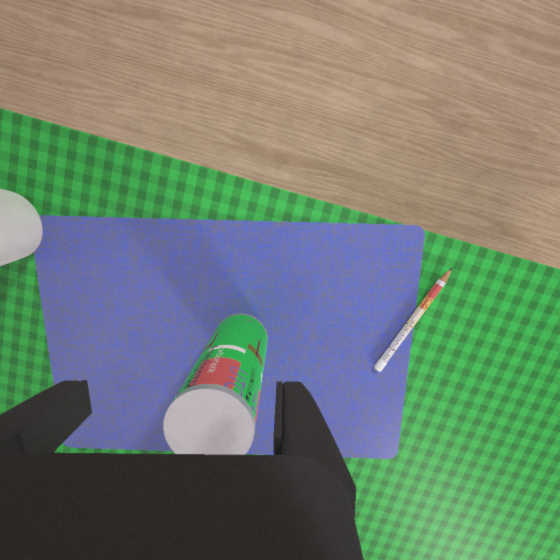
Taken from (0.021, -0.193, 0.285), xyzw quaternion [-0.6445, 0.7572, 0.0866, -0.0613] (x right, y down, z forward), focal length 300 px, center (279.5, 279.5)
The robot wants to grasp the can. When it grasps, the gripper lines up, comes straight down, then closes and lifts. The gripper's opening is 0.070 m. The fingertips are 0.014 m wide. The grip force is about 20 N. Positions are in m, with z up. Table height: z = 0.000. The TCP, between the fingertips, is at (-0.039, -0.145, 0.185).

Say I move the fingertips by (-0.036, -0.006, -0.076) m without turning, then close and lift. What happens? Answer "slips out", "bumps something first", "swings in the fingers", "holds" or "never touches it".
bumps something first

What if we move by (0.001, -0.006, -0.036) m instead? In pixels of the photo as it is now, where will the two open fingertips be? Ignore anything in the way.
(148, 349) and (290, 350)

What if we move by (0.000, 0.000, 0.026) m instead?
(34, 448) and (274, 450)

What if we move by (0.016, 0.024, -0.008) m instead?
(33, 356) and (210, 356)

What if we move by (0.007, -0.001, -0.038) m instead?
(137, 338) and (279, 338)

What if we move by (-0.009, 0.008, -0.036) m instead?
(127, 372) and (266, 373)

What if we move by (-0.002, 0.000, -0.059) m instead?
(157, 338) and (279, 338)

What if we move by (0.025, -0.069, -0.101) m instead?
(271, 262) and (375, 262)

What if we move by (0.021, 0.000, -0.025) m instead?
(113, 321) and (270, 322)
